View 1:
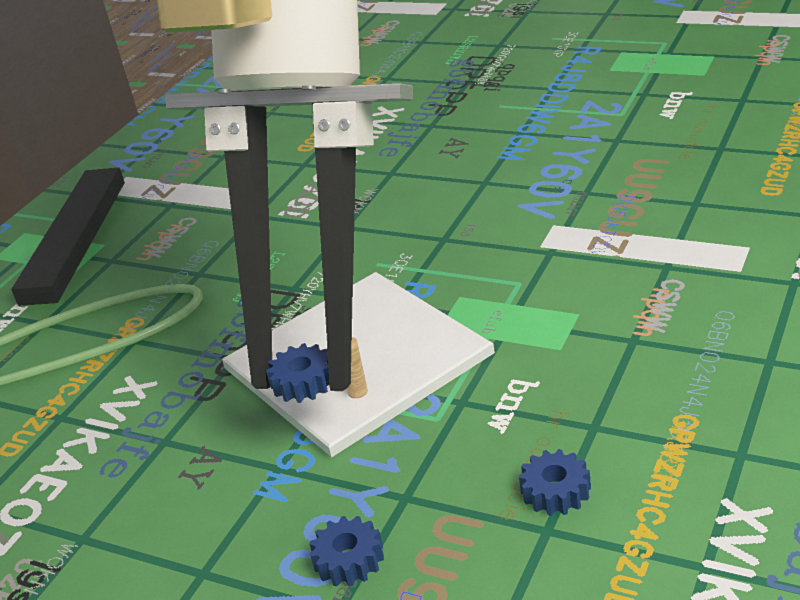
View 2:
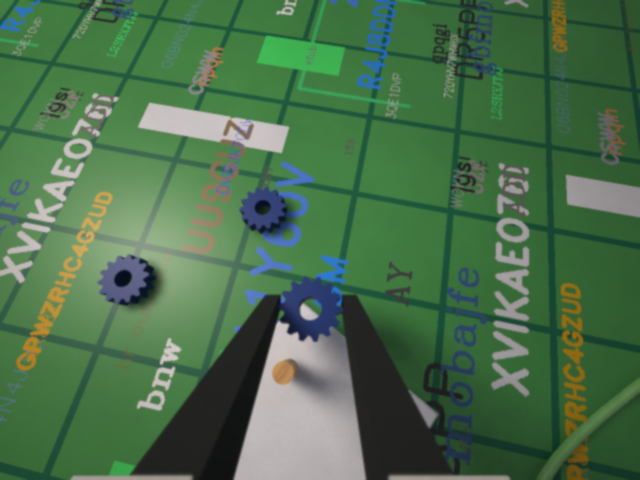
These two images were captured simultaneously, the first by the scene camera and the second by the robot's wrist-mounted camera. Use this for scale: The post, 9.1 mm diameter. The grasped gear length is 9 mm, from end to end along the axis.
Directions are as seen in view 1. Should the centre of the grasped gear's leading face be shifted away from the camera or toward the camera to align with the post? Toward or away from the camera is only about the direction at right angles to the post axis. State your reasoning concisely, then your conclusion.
Leading end at (303, 380), post at (346, 343)
Gap along the axis ≈ 0.3 mm
Pushed straight on, it lands at (303, 381)
Its miss has a component of 27.1 px toward the camera
Scale that way ≈ 1.46 px/mm
Offset = 27.1 / 1.46 = 18.6 mm
Answer: away
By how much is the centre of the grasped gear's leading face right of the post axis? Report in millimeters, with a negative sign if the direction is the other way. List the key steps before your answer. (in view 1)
Leading end at (303, 380), post at (346, 343)
Gap along the axis ≈ 0.3 mm
Pushed straight on, it lands at (303, 381)
Its miss has a component of 50.8 px left
Scale that way ≈ 2.41 px/mm
Offset = 50.8 / 2.41 = 21.1 mm
Answer: -21.1
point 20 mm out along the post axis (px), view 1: (338, 305)
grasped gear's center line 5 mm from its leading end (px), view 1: (301, 371)
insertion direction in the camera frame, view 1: [0.15, 0.80, 0.57]
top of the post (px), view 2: (282, 372)
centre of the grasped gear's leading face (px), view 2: (311, 310)
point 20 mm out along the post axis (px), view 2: (276, 377)
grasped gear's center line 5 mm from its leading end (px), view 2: (310, 308)
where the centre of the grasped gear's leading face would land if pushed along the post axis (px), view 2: (311, 310)
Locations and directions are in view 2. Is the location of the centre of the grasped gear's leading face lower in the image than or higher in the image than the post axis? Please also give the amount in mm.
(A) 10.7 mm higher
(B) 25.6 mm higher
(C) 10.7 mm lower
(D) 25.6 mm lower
B
